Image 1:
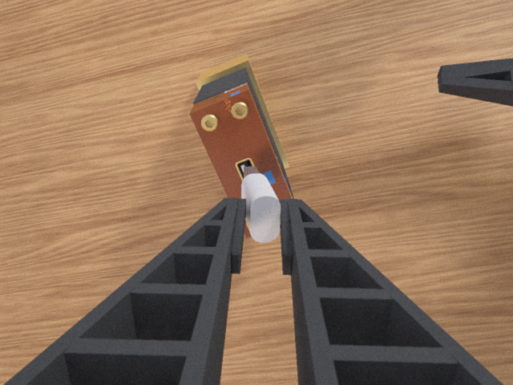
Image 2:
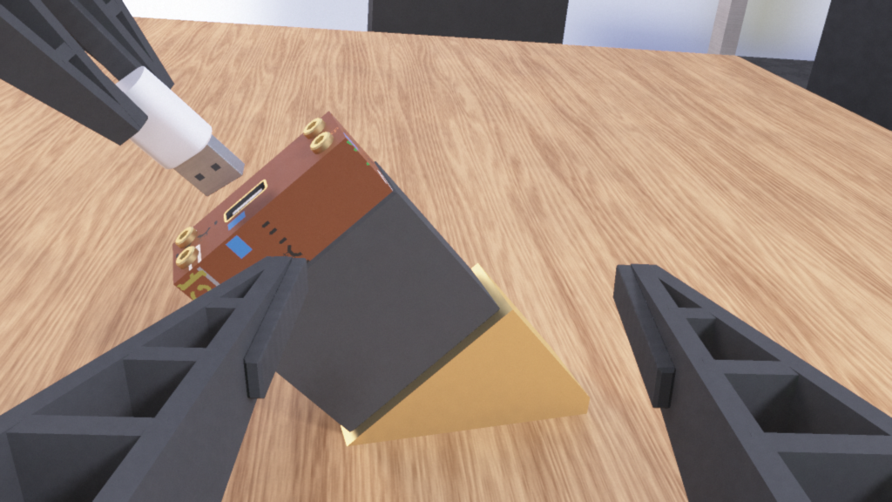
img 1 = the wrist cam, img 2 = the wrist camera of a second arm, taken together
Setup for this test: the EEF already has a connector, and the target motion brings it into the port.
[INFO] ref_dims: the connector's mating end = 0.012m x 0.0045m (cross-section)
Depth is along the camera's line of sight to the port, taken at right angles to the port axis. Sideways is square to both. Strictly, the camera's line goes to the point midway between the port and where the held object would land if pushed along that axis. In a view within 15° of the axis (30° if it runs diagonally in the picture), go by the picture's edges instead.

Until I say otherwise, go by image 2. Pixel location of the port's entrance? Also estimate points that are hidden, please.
(245, 200)
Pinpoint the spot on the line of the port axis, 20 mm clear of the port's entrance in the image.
(186, 144)
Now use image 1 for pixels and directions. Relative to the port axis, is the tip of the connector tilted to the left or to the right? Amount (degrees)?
Left, 7°
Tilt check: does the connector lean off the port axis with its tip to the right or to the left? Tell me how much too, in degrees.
Left, 7°
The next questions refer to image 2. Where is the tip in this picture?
(226, 180)
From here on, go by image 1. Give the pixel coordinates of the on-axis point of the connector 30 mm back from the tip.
(263, 216)
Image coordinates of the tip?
(249, 182)
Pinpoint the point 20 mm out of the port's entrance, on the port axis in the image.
(250, 196)
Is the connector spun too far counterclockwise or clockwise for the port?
Clockwise
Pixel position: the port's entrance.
(249, 176)
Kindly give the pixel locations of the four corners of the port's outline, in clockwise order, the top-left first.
(236, 164), (249, 158), (261, 188), (249, 193)
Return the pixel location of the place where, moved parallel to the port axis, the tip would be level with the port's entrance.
(249, 175)
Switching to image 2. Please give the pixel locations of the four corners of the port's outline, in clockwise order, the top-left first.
(225, 213), (263, 180), (265, 188), (226, 221)
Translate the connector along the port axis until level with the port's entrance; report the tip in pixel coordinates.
(246, 200)
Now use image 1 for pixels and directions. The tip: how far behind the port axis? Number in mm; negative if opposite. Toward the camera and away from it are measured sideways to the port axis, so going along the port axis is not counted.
-0.4
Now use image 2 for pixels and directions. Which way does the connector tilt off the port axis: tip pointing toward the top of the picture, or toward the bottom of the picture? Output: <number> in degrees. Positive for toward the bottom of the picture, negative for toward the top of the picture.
-3
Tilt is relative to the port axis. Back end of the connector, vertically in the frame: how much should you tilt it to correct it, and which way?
3°, up
